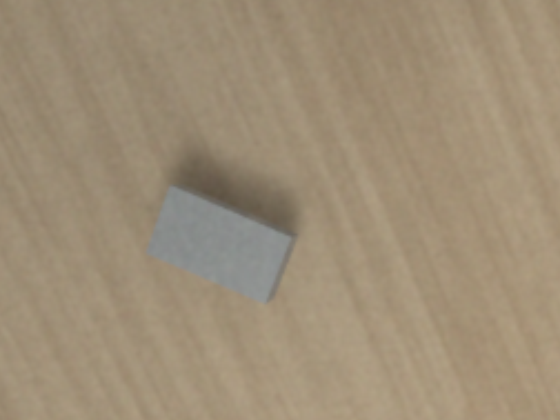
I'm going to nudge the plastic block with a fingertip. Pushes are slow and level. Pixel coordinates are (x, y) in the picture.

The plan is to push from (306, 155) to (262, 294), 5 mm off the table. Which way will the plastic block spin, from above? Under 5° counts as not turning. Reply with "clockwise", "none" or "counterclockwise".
clockwise

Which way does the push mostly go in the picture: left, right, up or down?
down
